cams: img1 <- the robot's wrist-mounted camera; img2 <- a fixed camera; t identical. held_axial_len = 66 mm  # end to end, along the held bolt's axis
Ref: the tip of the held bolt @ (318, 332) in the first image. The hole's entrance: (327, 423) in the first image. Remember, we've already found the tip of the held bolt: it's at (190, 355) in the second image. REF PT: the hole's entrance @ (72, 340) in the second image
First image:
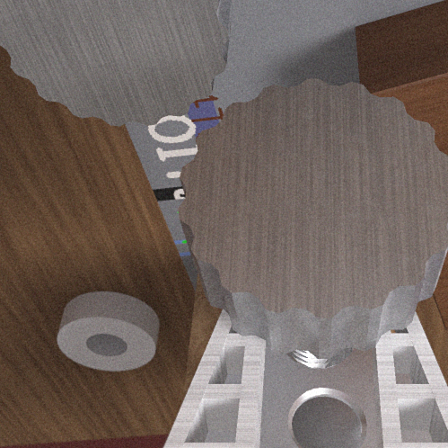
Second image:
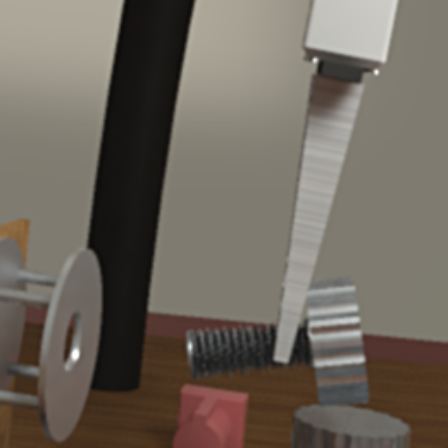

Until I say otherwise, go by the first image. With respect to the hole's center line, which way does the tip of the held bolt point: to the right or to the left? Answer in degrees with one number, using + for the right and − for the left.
4

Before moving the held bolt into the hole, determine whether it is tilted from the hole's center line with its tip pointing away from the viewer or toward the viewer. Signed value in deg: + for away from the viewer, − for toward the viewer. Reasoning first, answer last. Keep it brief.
Tip at (318, 332)
50 mm back along its center line: (318, 233)
If it were straight, that would be at (352, 189)
The difference has a component of 45.7 px toward the viewer
At about 3.69 px/mm, that's 45.7 / 3.69 = 12.4 mm
Its back end leans asin(12.4 / 50) = 14° that way, so its tip points away from the viewer
Answer: 14
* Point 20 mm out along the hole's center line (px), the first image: (338, 388)
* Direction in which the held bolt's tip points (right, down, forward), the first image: [0.00, 0.48, 0.88]
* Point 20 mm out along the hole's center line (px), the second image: (121, 348)
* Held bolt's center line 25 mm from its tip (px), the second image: (253, 348)
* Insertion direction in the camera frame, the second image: [-0.96, -0.10, 0.27]
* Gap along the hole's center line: 45.4 mm
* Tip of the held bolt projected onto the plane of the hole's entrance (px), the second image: (79, 337)
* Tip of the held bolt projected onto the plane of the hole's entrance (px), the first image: (297, 421)

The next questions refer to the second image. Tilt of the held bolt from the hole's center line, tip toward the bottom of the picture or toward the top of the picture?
Down

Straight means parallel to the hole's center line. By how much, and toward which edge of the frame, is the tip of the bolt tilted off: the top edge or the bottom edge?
14° toward the bottom edge
